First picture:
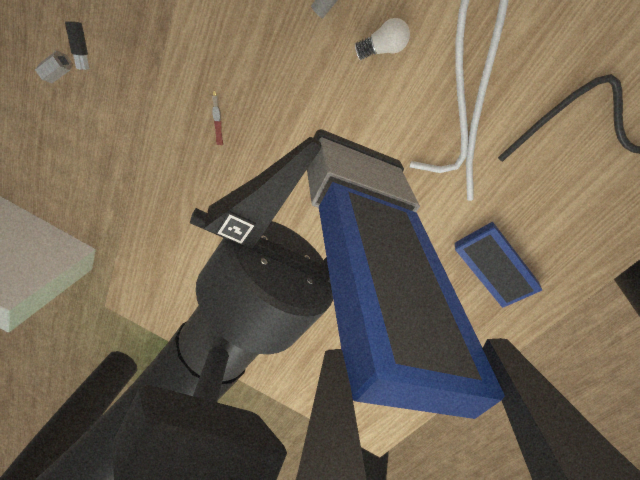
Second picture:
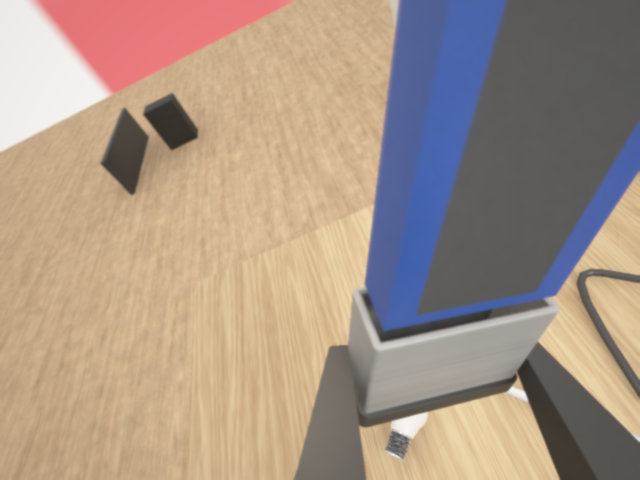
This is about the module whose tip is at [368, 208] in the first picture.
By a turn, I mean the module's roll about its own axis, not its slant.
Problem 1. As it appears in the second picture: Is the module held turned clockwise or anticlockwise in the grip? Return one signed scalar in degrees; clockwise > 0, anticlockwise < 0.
25
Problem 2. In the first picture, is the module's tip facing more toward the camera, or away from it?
Away
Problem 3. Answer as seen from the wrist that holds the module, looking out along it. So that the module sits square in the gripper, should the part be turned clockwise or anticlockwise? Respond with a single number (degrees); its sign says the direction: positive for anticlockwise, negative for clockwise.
25
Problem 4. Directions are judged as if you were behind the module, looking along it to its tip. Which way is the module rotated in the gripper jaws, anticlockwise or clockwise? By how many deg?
Clockwise, 25°
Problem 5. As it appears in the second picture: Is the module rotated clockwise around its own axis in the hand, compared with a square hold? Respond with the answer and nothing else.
Yes
